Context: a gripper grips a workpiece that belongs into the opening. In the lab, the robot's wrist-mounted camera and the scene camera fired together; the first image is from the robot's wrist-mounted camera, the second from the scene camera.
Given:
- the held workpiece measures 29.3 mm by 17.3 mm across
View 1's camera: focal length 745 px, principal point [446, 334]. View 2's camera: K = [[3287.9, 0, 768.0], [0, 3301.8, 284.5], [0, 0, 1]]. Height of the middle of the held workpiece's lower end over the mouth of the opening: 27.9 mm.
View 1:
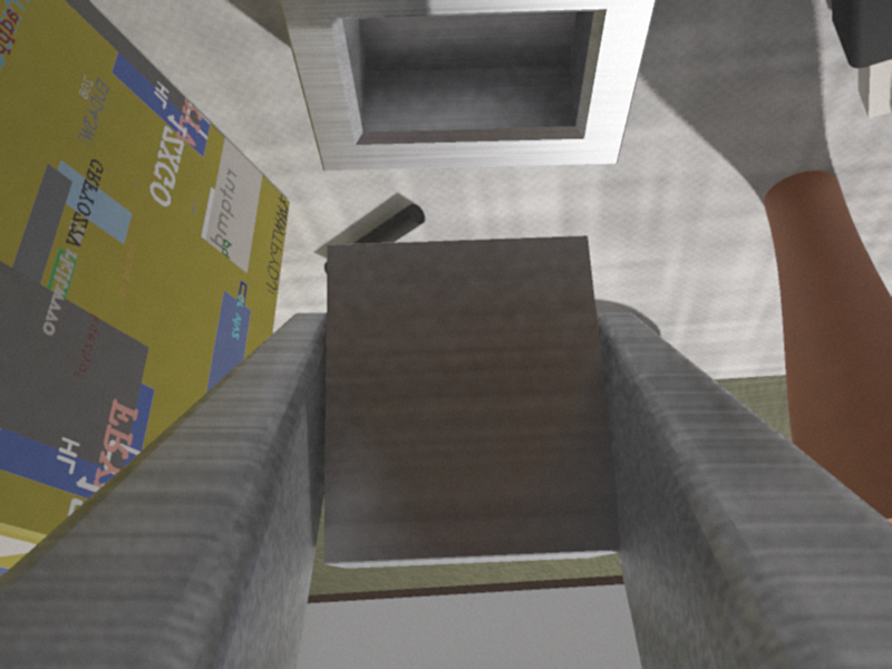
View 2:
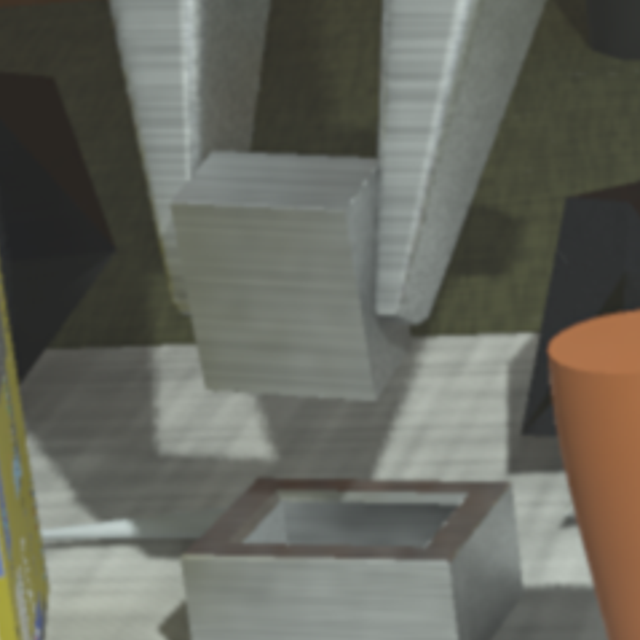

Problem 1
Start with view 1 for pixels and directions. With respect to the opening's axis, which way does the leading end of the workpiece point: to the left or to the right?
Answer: Left

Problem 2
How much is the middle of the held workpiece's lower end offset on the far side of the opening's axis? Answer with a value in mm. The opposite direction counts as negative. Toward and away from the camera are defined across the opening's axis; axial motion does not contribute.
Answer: 4

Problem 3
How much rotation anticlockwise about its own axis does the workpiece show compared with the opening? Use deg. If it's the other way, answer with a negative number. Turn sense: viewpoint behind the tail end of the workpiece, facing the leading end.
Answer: -2

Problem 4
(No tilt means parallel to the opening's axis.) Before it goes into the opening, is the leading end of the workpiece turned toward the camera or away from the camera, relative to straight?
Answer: toward

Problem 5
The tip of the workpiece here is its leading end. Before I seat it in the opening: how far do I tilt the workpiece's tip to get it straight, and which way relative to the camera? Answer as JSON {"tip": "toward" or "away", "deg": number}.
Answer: {"tip": "away", "deg": 11}
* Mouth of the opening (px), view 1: [468, 83]
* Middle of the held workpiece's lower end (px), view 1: [456, 270]
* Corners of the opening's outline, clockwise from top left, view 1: [341, 25], [595, 17], [576, 132], [362, 138]
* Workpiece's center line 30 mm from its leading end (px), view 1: [468, 520]
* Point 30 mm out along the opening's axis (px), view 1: [472, 265]
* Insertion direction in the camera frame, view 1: [0.00, -0.87, 0.49]
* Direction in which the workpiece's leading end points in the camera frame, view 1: [-0.04, -0.95, 0.32]
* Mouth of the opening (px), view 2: [349, 517]
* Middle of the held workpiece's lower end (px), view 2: [309, 368]
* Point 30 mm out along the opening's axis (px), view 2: [327, 347]
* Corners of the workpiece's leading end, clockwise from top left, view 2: [245, 336], [412, 346], [375, 401], [205, 390]
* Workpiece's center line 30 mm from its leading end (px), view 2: [281, 204]
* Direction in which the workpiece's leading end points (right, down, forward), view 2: [0.08, 0.87, 0.49]
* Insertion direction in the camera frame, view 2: [0.07, 0.95, 0.31]
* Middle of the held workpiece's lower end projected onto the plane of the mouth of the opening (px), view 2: [329, 527]
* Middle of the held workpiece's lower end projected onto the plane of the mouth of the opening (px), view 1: [455, 106]

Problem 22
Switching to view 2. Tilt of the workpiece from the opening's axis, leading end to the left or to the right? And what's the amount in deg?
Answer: Right, 2°

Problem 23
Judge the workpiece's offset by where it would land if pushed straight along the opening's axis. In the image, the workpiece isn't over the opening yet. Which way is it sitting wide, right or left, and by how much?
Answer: Left, 3 mm

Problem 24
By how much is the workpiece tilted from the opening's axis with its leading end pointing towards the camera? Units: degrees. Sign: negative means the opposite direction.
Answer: -11
